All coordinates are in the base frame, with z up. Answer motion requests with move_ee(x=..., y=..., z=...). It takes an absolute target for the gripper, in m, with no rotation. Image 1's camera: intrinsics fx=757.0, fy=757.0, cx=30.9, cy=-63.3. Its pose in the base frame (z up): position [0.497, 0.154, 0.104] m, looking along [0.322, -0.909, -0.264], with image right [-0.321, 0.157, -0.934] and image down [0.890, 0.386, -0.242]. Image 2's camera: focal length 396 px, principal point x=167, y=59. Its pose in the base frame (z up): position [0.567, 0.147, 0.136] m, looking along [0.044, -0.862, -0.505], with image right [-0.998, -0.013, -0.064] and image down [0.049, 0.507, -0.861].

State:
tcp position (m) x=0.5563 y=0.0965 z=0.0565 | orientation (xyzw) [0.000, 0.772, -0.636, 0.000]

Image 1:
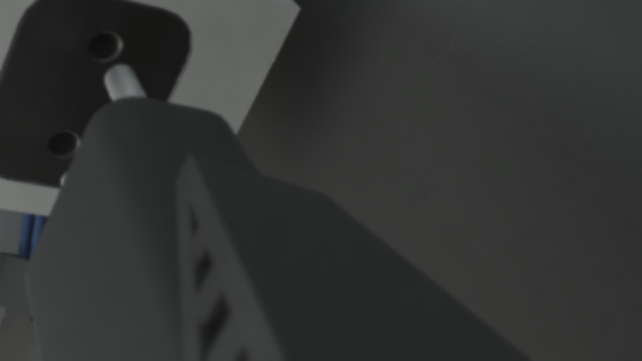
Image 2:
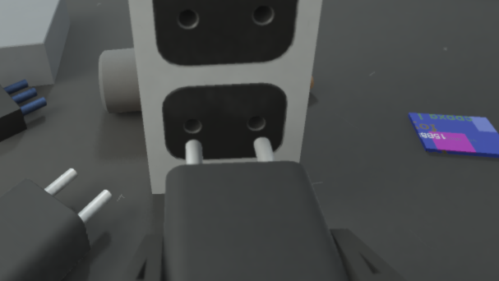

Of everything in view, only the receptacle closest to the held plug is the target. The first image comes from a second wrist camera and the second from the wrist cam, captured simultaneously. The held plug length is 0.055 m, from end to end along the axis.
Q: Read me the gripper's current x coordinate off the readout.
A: 0.5563
